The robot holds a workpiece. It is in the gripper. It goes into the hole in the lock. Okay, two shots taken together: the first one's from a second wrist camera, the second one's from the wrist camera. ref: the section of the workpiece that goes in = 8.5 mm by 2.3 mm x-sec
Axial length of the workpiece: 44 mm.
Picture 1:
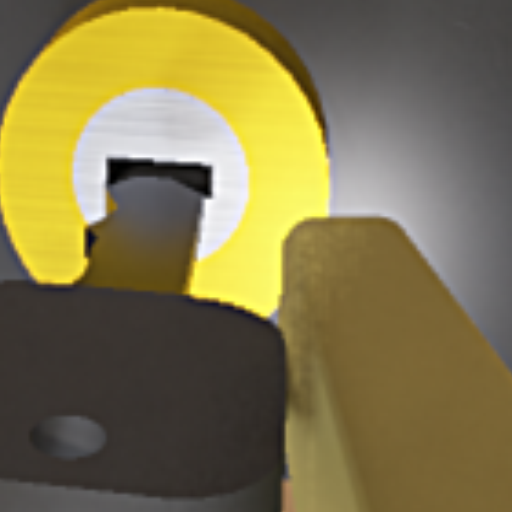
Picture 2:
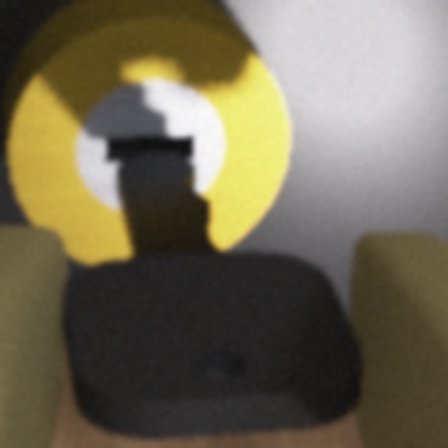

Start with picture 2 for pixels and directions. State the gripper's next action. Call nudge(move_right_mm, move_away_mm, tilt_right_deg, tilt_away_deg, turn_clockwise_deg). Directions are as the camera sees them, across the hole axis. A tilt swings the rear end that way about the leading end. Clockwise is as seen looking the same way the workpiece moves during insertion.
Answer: nudge(-0.1, 0.0, 0, 0, 0)
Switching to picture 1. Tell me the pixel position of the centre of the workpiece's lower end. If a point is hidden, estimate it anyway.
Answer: (154, 191)
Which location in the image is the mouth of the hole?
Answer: (159, 176)
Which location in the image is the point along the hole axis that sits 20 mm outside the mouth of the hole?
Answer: (127, 279)
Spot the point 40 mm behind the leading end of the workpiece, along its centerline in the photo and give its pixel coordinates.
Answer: (65, 474)
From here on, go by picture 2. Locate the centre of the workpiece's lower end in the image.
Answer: (155, 163)
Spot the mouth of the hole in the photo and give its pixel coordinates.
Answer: (150, 148)
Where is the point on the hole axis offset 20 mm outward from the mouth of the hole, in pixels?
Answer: (179, 243)
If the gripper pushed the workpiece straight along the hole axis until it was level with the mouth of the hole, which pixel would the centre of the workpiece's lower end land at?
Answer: (151, 148)
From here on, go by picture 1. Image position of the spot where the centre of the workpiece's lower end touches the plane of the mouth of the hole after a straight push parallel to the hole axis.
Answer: (158, 177)
